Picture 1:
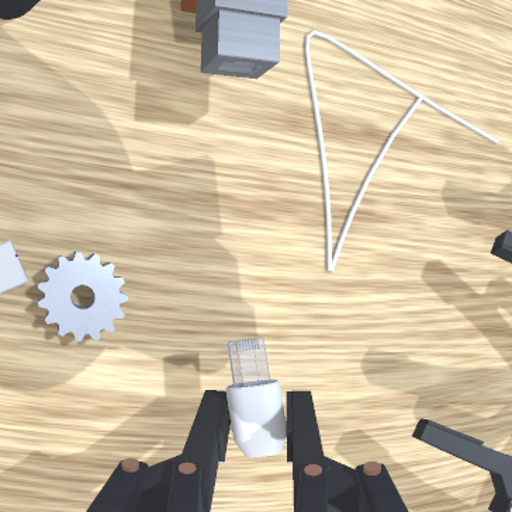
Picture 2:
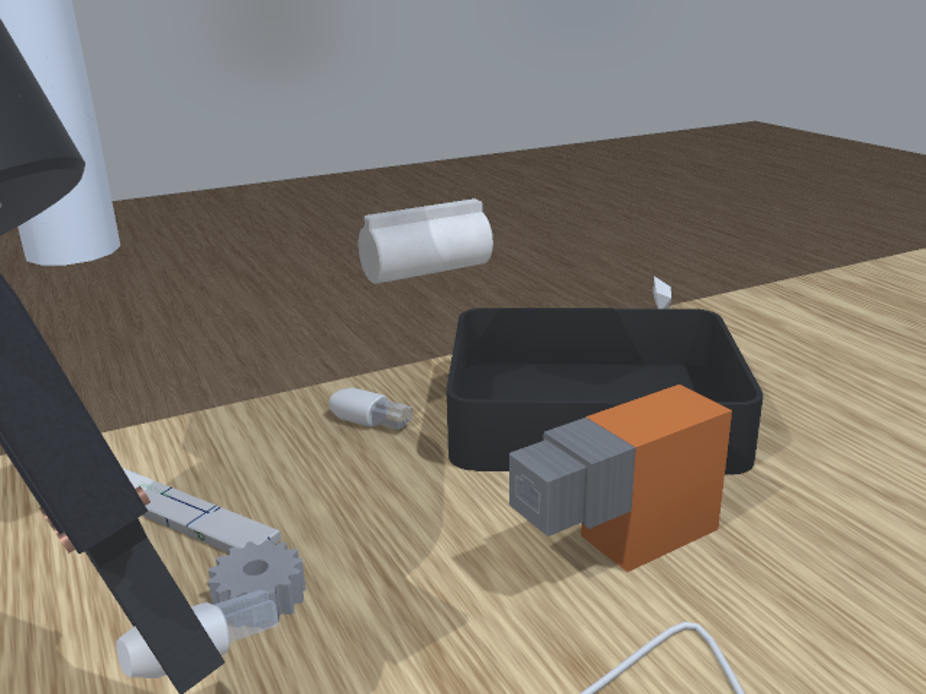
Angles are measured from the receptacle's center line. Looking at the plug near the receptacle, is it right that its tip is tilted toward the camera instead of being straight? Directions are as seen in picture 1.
No
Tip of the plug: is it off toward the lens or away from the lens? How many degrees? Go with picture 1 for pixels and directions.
Away from the lens, 6°
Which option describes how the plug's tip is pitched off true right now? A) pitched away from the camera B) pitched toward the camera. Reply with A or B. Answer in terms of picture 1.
A
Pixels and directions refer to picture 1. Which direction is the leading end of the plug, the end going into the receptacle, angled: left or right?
left
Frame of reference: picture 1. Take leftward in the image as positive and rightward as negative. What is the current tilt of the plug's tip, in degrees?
7°
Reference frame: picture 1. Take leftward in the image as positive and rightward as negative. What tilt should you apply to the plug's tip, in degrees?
-7°
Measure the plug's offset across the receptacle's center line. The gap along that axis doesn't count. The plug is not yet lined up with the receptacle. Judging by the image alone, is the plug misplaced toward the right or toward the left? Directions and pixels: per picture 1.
Toward the right
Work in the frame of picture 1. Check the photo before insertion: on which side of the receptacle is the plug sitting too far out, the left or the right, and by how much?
The right, 2.0 mm
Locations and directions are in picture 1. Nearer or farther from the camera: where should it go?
nearer
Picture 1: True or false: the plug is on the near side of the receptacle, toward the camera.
False
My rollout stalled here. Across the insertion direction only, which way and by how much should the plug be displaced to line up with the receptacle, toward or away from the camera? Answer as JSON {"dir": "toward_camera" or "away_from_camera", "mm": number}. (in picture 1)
{"dir": "toward_camera", "mm": 3.5}
